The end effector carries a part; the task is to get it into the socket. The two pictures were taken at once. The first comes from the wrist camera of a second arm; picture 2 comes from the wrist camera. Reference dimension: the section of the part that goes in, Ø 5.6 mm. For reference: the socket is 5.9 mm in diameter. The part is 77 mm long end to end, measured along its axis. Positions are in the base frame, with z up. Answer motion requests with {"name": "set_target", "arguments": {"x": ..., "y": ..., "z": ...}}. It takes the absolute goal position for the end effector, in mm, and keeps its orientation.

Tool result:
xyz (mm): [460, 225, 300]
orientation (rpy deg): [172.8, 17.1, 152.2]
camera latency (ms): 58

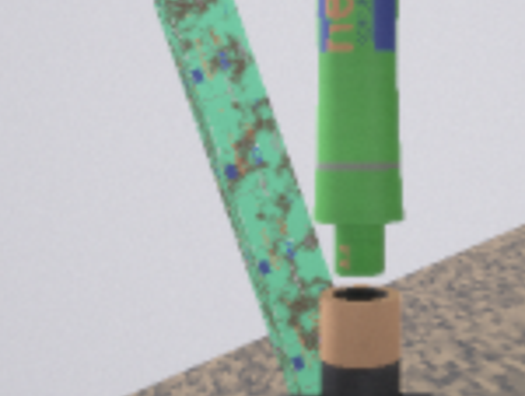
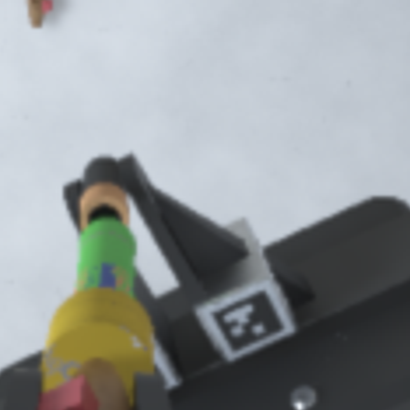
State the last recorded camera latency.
58 ms
